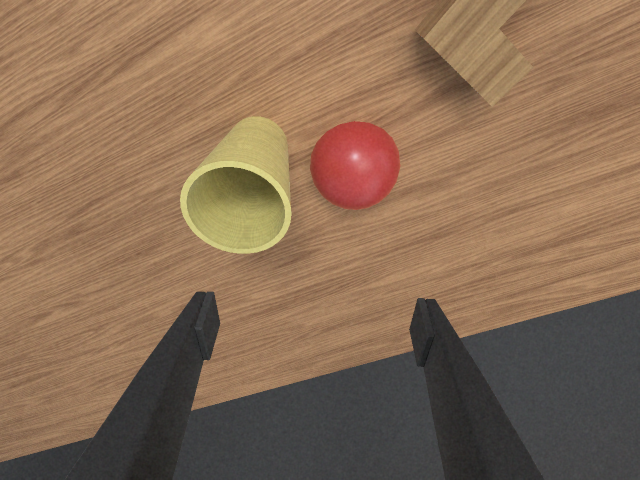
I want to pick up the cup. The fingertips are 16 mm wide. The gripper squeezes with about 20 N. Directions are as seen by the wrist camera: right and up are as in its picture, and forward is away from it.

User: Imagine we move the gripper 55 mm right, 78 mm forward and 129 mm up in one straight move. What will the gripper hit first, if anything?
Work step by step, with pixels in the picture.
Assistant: Path of the gripper's tip: (315, 310) to (420, 40)
Height above the table: 185 mm to 44 mm
Nothing is in the way.
Answer: Nothing

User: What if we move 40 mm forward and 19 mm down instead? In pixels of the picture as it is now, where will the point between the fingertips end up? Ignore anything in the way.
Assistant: (316, 338)

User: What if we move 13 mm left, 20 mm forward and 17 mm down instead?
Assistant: (281, 345)
